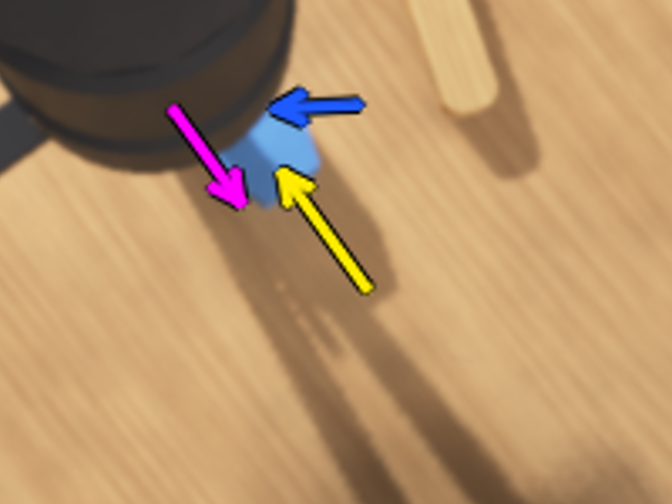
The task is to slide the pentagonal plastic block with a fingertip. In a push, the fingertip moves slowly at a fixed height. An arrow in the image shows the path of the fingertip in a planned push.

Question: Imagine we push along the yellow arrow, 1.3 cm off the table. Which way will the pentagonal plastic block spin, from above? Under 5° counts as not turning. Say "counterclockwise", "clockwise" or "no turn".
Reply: no turn
